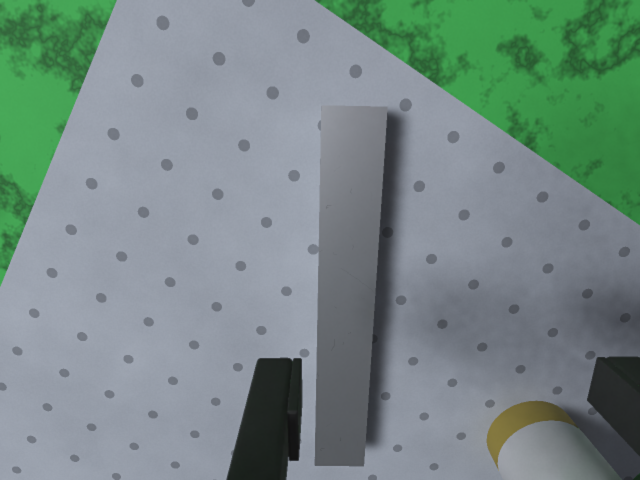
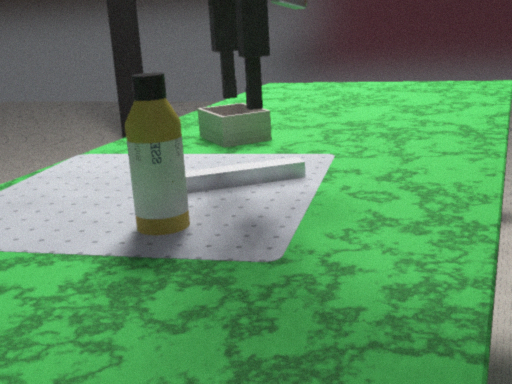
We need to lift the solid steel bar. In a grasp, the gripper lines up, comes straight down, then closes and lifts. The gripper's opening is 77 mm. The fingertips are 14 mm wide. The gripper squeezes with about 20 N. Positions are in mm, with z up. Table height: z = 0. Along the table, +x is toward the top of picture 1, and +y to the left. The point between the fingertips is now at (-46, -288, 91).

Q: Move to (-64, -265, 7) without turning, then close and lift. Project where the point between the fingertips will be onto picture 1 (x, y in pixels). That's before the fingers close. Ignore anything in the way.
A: (342, 301)

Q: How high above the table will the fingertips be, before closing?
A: 7 mm

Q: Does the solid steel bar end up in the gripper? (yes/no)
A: yes

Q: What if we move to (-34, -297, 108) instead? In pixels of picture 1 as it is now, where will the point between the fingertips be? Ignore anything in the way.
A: (514, 382)

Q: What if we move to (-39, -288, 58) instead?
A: (418, 302)

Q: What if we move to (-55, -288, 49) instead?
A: (409, 329)

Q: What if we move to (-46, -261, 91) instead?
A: (345, 378)

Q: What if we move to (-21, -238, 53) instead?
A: (271, 247)

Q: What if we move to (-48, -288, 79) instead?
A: (433, 360)
